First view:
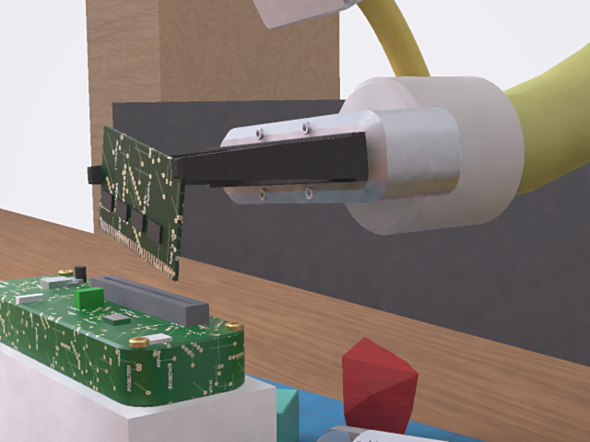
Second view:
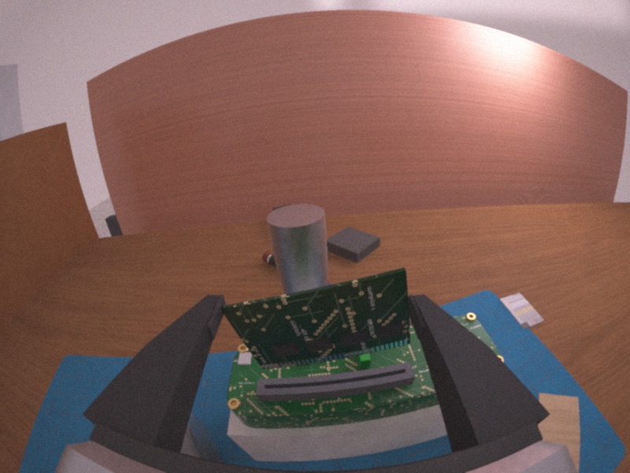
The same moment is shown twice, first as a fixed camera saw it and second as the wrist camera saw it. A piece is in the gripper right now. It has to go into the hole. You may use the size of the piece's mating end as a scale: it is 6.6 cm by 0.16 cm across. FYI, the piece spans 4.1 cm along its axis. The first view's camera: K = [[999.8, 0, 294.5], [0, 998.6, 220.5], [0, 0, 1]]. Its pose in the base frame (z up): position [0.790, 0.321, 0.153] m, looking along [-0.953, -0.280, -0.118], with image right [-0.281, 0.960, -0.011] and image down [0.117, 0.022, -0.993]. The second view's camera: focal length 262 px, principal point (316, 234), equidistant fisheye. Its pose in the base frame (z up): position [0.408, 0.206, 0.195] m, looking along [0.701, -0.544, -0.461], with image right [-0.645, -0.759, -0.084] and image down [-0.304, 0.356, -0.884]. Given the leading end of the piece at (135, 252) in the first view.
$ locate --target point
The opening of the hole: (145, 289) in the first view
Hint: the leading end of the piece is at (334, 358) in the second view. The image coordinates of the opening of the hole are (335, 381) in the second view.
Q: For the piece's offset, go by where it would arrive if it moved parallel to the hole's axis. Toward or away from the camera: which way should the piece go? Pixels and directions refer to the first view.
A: Away from the camera
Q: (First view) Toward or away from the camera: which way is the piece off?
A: Toward the camera
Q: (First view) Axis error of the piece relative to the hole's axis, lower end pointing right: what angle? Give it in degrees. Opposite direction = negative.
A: -4.9
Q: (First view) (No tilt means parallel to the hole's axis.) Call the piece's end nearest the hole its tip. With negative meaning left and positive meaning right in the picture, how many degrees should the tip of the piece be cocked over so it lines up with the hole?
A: 4.9°
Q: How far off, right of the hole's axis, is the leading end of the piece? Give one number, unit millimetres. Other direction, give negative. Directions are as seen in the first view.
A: -3.2
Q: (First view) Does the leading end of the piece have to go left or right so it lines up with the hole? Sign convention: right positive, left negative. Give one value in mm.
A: +3.2
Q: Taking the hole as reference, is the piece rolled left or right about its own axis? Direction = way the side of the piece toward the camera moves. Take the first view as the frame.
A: Left
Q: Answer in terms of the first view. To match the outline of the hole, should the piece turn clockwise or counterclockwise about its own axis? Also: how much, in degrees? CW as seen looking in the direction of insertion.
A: Counterclockwise, 3.2°
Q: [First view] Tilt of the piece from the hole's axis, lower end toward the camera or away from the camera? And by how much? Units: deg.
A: Away, 9.3°
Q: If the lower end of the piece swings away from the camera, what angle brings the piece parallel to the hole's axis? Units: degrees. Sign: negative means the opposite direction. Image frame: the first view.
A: -9.3
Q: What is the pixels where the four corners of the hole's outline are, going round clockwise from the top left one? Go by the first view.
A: (103, 278), (108, 277), (193, 302), (188, 303)
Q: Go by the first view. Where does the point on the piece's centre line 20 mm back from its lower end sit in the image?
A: (138, 199)
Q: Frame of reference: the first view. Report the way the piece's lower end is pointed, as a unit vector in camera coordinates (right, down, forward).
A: [-0.10, 0.96, 0.26]
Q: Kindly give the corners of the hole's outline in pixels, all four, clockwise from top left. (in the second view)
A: (265, 384), (403, 369), (404, 372), (265, 388)
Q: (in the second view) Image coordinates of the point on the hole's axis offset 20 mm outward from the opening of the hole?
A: (334, 357)
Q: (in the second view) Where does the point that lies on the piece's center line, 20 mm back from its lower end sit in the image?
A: (322, 330)
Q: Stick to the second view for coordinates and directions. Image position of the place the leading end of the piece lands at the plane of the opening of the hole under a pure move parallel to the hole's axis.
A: (335, 375)
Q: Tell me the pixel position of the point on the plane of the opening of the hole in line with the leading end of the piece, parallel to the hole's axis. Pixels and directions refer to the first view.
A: (136, 290)
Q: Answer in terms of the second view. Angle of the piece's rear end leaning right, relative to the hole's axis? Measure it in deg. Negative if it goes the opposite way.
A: -10.5
